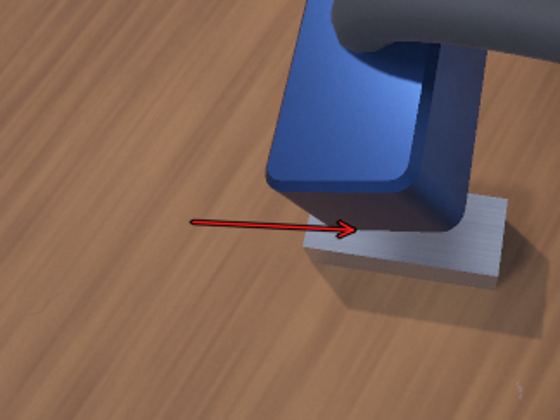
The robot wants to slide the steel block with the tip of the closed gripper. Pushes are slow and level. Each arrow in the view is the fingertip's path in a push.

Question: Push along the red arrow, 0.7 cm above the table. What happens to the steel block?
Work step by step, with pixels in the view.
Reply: The push goes from (192, 222) to (353, 230).
In the view, it goes mostly right.
The center of mass is at (407, 231).
The push's line passes through the center of mass.
Pushing right, through the center of mass, slides it with almost no turn.
Answer: It slides along with almost no turn.
